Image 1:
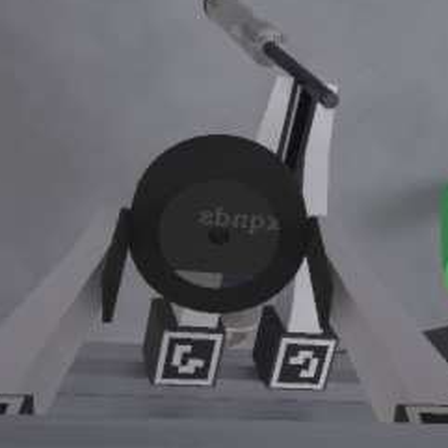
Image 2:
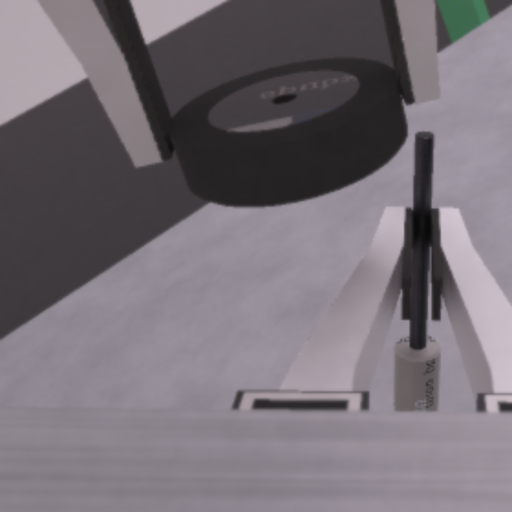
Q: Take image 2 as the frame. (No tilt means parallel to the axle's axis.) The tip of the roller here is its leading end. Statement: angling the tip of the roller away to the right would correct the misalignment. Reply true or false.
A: false
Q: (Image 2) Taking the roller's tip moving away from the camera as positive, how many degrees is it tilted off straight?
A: 2°
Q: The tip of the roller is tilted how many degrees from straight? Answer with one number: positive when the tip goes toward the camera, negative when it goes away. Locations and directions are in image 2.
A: -2°
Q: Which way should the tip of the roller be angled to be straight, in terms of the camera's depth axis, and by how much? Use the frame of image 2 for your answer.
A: Toward the camera, 2°
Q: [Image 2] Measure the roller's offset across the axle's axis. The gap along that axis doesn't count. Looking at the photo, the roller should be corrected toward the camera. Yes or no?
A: No
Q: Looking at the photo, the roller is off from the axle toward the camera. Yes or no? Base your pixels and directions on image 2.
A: Yes
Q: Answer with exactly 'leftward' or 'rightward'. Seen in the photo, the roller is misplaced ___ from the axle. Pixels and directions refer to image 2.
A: leftward
